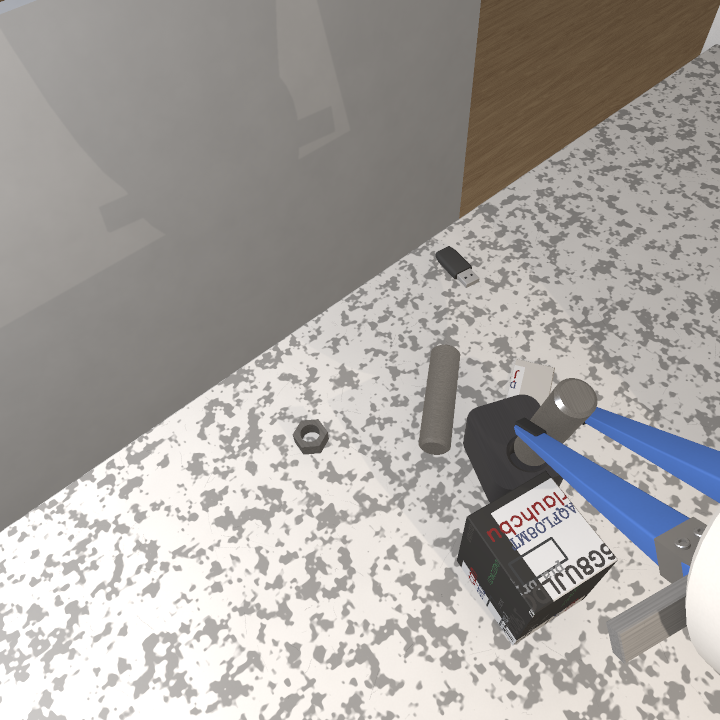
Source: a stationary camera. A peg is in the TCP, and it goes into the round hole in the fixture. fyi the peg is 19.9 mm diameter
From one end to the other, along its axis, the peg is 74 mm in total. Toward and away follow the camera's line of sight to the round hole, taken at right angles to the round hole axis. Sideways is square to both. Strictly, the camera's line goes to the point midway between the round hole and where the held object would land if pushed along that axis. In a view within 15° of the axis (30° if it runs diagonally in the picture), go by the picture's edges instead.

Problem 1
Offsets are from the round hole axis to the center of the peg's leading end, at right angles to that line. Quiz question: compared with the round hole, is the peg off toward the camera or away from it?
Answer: Toward it

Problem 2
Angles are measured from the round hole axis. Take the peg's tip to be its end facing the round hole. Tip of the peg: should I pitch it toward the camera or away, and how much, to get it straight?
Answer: Toward, 5°

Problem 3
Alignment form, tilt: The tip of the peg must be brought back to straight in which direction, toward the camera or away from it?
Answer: The tip must be brought back 5° toward the camera.

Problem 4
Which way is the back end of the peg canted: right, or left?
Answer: It's canted right.
